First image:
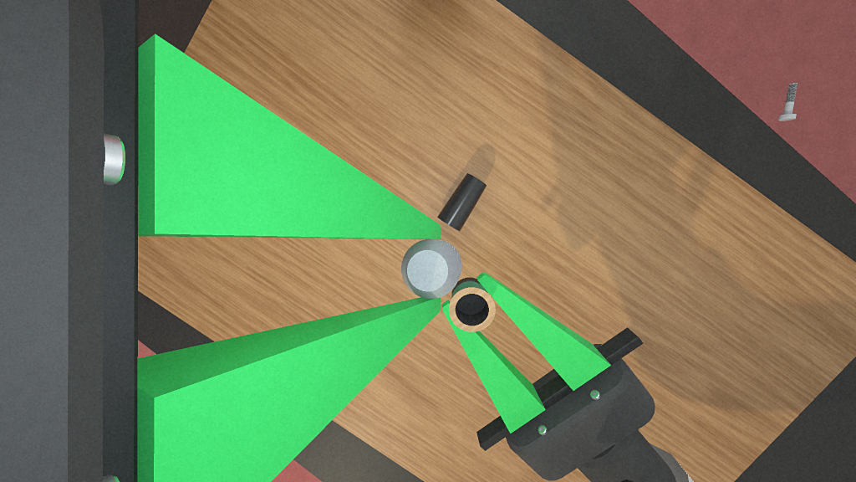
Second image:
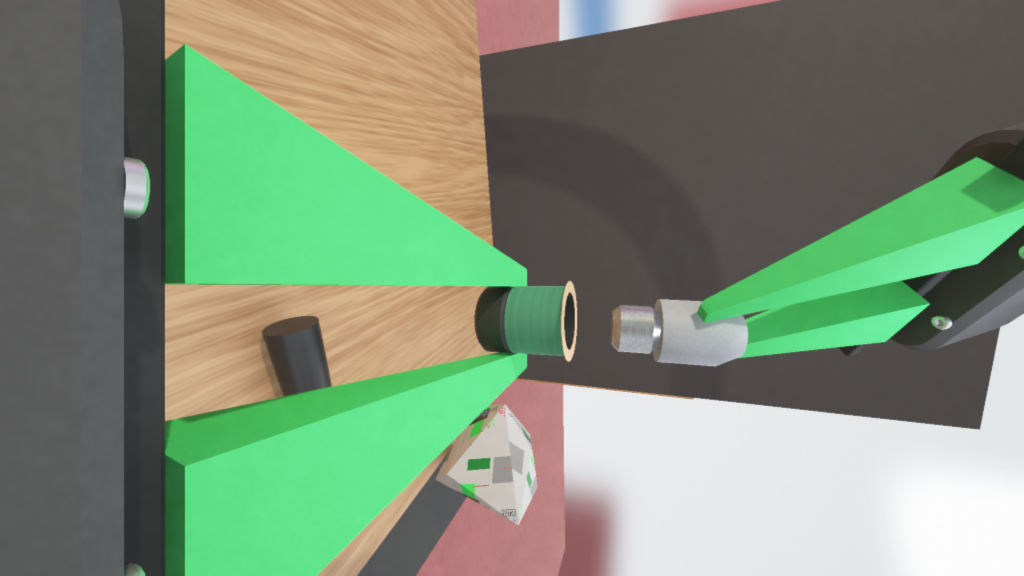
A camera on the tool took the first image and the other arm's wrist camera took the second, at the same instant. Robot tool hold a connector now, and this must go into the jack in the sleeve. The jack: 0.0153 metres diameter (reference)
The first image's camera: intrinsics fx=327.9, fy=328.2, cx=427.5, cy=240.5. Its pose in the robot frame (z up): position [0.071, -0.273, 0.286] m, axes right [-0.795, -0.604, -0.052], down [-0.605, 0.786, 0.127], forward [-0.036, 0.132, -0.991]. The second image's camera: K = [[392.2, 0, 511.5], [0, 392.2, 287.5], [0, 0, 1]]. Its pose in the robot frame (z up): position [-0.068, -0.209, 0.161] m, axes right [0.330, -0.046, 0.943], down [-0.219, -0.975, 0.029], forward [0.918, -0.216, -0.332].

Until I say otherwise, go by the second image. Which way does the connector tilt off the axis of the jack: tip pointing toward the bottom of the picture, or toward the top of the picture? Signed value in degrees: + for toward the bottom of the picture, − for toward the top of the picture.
-2
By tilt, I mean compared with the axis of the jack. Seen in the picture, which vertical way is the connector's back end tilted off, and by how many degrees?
Down, 2°
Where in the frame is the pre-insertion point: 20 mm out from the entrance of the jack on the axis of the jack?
(650, 323)
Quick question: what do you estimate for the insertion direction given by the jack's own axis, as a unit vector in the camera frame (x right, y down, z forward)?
[-0.94, 0.00, 0.33]
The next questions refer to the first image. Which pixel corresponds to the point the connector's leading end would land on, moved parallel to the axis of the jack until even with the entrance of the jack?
(440, 259)
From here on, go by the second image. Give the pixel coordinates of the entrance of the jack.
(569, 320)
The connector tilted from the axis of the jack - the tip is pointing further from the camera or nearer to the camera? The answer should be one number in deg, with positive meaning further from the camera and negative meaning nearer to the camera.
-9
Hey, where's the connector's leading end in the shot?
(611, 327)
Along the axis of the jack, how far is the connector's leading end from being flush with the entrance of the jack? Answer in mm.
8.3 mm
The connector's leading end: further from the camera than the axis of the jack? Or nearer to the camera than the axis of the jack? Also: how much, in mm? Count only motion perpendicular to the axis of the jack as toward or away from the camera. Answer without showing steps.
Further, 27.3 mm
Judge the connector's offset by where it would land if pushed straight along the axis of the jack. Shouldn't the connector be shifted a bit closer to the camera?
Yes
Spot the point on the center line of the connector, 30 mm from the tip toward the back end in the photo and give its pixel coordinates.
(711, 333)
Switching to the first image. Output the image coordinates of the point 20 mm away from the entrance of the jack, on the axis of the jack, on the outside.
(475, 327)
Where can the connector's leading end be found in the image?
(440, 263)
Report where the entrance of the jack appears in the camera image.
(472, 309)
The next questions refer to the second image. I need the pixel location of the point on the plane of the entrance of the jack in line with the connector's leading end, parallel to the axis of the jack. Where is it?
(585, 326)
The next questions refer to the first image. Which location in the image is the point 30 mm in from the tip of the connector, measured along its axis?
(430, 268)
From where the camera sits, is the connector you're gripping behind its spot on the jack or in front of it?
In front
